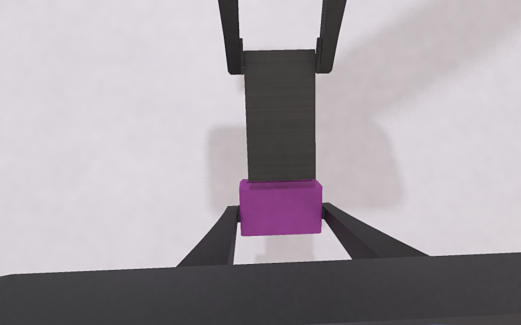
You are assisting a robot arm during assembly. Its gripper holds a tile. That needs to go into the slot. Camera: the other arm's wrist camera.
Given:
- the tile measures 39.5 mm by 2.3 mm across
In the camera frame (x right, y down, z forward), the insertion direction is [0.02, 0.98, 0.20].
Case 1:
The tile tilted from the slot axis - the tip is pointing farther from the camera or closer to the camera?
closer
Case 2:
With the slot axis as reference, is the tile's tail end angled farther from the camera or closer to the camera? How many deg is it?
farther, 3°
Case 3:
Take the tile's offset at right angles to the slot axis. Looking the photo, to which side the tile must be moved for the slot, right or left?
Left
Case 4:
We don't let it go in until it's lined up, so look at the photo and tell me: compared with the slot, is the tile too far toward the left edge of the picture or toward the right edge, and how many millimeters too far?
Toward the right edge, 1.7 mm
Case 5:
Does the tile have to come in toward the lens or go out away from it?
out
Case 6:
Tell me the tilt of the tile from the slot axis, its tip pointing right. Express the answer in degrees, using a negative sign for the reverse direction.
+1
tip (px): [281, 180]
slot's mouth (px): [279, 181]
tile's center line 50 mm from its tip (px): [280, 92]
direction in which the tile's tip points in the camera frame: [0.03, 0.99, 0.14]
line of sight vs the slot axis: 75°
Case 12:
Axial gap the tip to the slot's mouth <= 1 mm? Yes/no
no
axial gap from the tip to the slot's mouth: 4.6 mm
